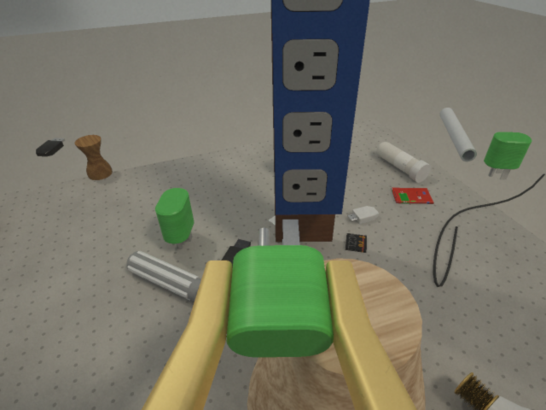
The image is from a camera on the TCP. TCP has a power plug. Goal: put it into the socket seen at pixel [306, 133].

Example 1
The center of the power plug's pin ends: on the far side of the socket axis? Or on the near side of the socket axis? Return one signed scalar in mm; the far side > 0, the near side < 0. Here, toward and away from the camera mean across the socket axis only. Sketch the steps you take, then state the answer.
Tip at [277, 230], socket at [306, 133]
Gap along the axis ≈ 90.2 mm
Pushed straight in, it lands at [277, 130]
Its miss has a component of 4.5 px to the near side
Scale that way ≈ 1.44 px/mm
Offset = 4.5 / 1.44 = 3.1 mm
Answer: -3.1
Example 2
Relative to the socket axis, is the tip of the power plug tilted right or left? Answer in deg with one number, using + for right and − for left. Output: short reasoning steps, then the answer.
Tip at [277, 230]
30 mm back along its center line: [279, 292]
If it were straight, that would be at [277, 287]
The difference has a component of 0.5 px right
At about 2.73 px/mm, that's 0.5 / 2.73 = 0.2 mm
Its tail end leans asin(0.2 / 30) = 0° that way
Answer: 0
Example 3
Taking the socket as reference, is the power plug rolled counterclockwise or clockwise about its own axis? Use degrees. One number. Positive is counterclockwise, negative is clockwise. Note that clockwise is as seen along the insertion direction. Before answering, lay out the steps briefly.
Across its tip, its midline runs from [258, 230] to [297, 230]
Matched to the socket, that would run from [258, 230] to [297, 230]
So it's rolled about 0°
Answer: 0
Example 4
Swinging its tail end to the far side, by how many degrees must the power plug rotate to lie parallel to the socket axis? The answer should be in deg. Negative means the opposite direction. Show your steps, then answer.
If it were straight, the power plug would be seen about 43° from end-on
It's seen about 49° from end-on
Its tail end leans 49 - 43 = 6° to the far side, so its tip points to the near side
Answer: -6
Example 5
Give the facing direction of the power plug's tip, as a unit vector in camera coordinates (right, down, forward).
[-0.02, -0.70, 0.71]
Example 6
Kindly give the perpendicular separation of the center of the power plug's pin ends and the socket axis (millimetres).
18.3
